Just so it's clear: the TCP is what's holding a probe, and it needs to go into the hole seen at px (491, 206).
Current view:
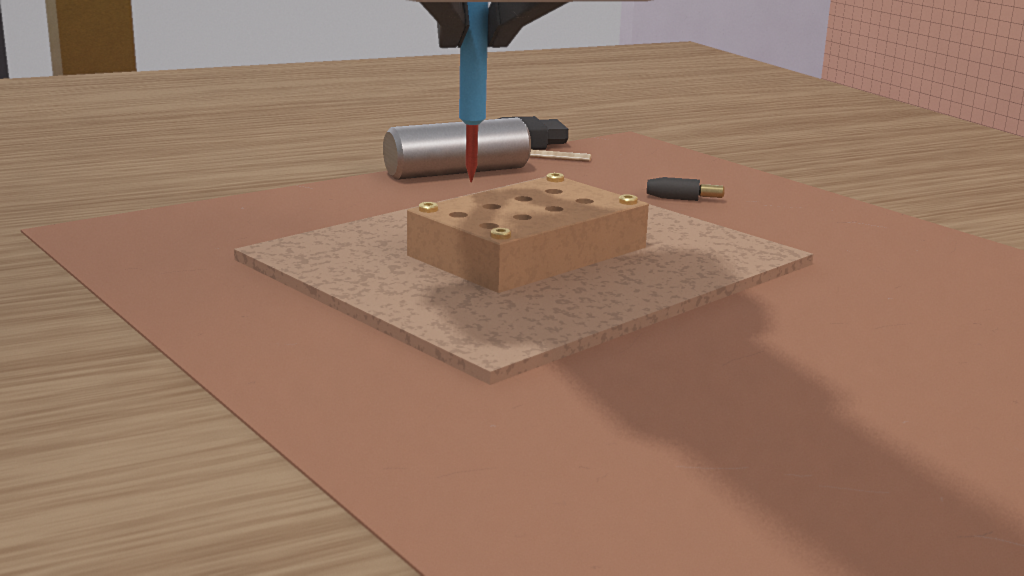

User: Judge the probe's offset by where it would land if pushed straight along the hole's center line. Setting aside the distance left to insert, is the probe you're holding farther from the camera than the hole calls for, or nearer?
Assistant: Farther

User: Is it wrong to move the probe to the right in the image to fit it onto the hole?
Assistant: No
